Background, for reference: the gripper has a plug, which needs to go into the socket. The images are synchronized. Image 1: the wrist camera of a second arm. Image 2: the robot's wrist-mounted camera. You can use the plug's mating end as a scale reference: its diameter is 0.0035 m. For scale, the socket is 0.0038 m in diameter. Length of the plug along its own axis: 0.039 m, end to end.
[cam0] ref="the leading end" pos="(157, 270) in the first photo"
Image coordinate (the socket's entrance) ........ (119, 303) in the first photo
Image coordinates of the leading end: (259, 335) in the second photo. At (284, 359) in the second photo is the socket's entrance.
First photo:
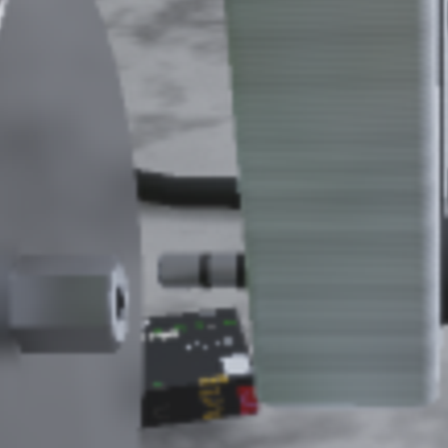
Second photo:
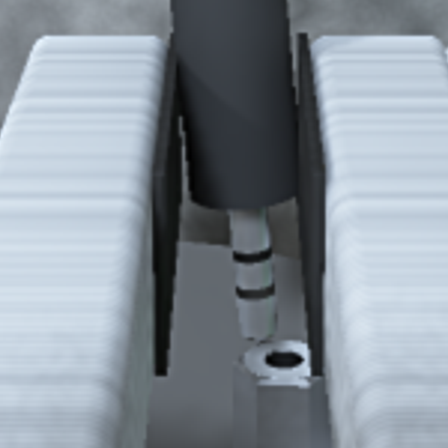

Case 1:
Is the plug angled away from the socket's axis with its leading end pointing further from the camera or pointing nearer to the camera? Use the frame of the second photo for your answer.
Nearer
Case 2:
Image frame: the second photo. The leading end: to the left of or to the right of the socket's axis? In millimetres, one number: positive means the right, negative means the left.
-2.2
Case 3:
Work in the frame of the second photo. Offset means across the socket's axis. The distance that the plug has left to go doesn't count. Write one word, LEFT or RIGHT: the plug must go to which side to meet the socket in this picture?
RIGHT
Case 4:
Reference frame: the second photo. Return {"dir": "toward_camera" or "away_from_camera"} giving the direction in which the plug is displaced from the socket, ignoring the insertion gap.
{"dir": "toward_camera"}
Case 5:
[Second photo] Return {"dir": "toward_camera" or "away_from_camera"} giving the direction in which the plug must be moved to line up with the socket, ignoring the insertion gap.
{"dir": "away_from_camera"}
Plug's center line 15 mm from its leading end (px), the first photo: (312, 270)
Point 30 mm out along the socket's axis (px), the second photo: (286, 54)
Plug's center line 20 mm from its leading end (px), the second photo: (240, 127)
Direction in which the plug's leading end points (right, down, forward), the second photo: [0.09, 0.98, 0.19]
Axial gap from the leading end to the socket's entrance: 3.7 mm
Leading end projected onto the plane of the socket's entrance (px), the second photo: (259, 371)
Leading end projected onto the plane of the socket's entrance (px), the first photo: (120, 271)
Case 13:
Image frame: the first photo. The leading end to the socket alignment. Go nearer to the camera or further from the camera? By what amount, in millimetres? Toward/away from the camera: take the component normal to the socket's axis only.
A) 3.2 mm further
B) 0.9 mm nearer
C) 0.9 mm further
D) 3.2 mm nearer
B
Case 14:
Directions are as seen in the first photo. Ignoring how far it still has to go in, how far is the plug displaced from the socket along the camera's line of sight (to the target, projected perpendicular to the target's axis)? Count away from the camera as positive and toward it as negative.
+0.9 mm
